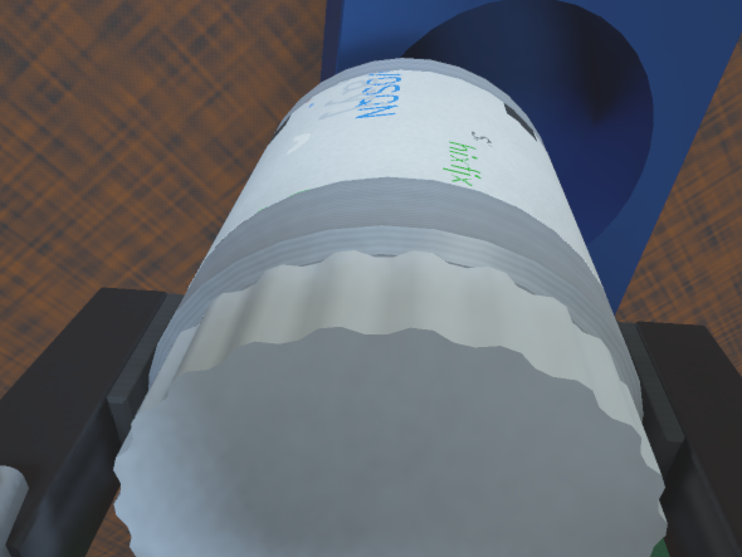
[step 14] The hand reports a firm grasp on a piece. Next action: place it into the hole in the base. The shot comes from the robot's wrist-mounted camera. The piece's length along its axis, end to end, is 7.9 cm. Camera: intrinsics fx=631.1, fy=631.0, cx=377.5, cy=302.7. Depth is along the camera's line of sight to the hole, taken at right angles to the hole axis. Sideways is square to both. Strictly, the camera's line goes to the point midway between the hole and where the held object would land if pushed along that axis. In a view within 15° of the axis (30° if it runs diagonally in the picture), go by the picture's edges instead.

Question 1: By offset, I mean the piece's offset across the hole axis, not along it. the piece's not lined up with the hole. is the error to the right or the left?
to the left

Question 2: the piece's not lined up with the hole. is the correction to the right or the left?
to the right

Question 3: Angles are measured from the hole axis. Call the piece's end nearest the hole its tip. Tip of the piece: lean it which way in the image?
Left

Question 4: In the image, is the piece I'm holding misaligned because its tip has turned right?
Yes

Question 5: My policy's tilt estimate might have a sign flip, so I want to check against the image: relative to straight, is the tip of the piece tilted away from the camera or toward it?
The tip is tilted away from the camera.

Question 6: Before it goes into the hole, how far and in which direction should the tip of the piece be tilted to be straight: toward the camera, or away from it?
6.9° toward the camera

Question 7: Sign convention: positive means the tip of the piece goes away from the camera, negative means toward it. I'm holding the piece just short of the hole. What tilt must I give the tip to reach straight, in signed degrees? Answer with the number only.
-6.9
